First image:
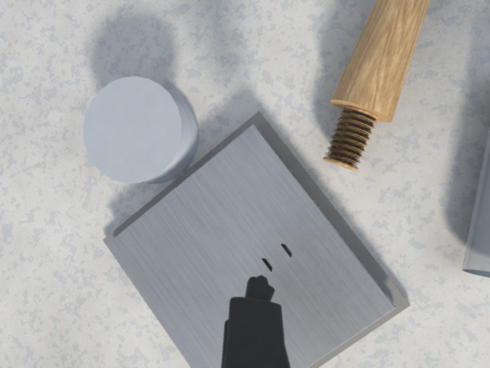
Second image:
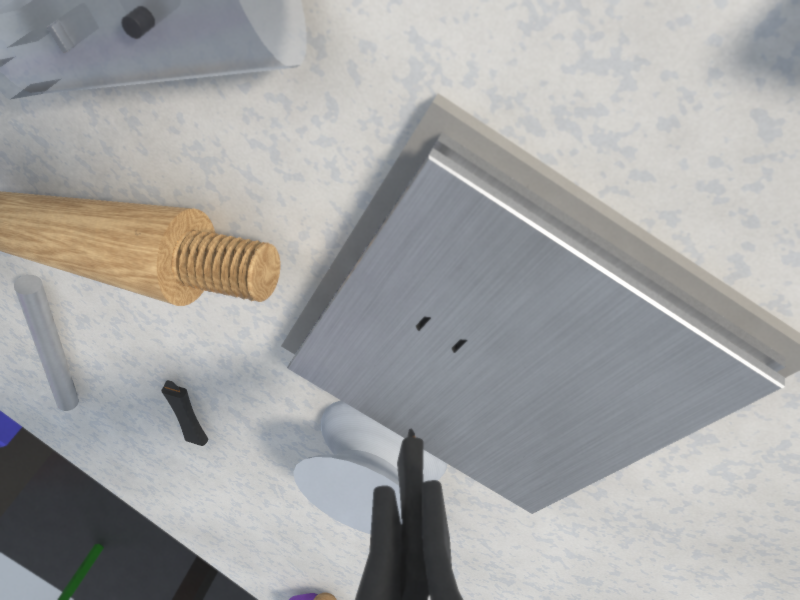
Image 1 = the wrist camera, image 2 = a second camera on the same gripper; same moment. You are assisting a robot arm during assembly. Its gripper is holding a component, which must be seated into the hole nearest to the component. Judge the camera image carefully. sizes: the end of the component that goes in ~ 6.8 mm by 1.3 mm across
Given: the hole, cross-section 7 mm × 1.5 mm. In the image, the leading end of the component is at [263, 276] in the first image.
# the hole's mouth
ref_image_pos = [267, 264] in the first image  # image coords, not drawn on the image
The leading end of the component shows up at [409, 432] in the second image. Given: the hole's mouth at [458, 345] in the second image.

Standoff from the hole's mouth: 30 mm
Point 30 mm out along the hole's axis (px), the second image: [419, 442]
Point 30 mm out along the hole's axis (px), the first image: [254, 278]
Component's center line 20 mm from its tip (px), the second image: [412, 507]
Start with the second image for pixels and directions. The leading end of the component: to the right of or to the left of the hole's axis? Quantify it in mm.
3 mm left
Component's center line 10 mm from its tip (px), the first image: [259, 293]
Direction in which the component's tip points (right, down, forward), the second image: [-0.02, -0.61, 0.79]
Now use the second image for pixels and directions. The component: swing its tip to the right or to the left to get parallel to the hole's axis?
Right
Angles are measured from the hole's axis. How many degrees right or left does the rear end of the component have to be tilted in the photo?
19° left.
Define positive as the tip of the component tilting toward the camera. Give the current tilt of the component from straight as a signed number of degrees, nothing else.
-14
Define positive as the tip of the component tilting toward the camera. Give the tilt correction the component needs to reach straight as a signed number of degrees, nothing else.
14
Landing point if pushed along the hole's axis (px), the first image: [275, 262]
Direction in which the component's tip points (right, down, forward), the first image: [0.20, -0.40, 0.89]
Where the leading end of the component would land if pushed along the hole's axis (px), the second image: [450, 335]
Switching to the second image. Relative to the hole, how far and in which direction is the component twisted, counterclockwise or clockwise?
It's twisted 19° counterclockwise.
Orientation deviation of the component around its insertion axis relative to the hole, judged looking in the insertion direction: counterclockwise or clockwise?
counterclockwise
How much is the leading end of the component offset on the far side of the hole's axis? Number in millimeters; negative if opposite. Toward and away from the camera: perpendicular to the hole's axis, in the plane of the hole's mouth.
-2
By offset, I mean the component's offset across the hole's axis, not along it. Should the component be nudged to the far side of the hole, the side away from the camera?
Yes
